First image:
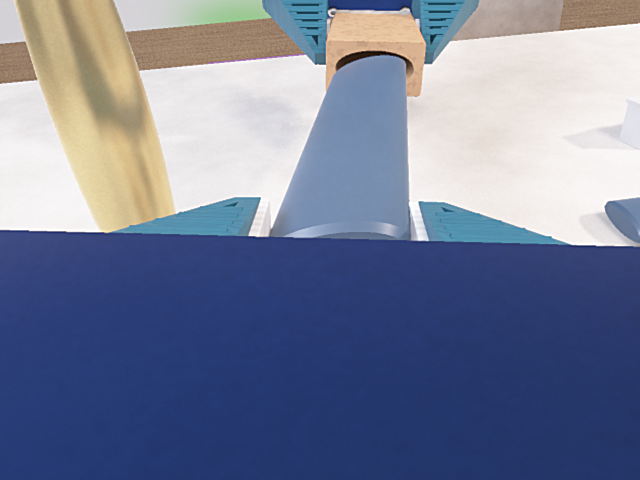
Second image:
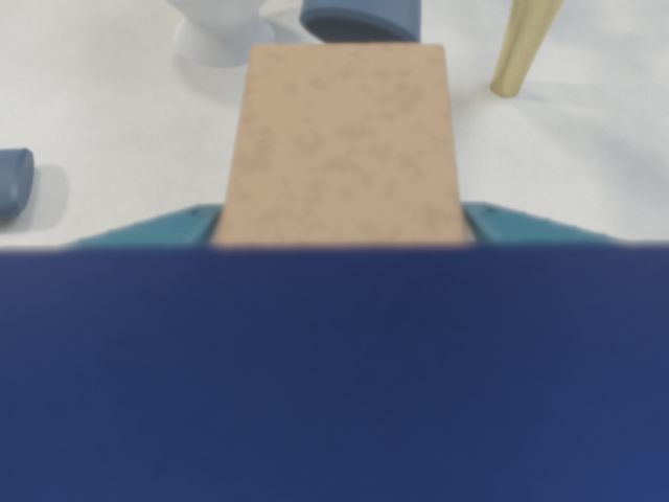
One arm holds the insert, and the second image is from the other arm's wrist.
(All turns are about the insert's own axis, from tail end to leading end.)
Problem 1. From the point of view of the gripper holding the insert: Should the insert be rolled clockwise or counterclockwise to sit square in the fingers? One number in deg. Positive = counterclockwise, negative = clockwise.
-15
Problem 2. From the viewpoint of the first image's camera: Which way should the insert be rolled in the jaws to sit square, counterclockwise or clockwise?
clockwise
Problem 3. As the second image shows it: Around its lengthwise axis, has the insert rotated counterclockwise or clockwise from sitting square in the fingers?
clockwise
